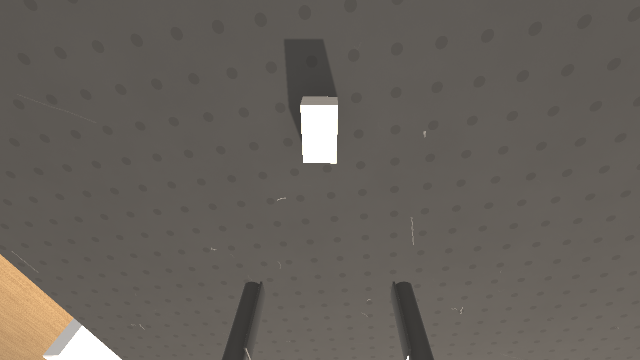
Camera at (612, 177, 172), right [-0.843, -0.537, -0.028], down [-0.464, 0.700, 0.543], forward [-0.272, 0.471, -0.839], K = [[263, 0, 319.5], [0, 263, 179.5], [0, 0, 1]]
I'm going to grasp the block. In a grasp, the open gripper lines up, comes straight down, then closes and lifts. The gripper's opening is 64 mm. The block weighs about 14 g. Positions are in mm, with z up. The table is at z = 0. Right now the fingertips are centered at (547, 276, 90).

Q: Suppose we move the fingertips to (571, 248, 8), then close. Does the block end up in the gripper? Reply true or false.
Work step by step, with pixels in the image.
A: Open fingertips: (276, 150) and (368, 148)
Their height above the table: 8 mm
Way in: clear.
The fingers overlap it by 10 mm from their tips.
Width at the pads: 22 mm
Once gripped, the pads press on it head-on.
Weight: about 14 g
Center of mass: (319, 130), 16 mm horizontally from the middle of where it's gripped
The pads can hold that.
Answer: true
